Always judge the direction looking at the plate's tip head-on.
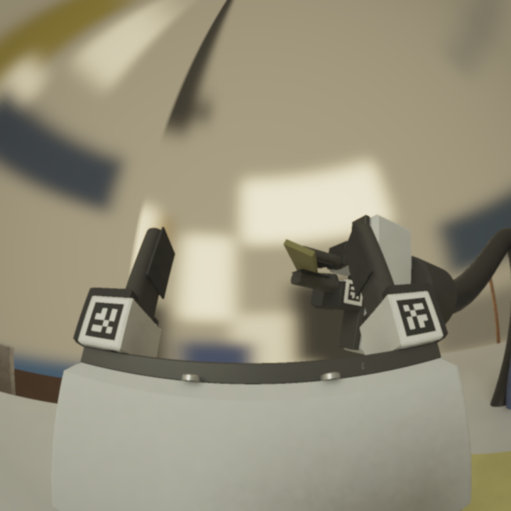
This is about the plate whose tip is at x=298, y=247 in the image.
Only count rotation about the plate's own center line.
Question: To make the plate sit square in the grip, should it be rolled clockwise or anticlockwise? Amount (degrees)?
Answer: Anticlockwise, 19°
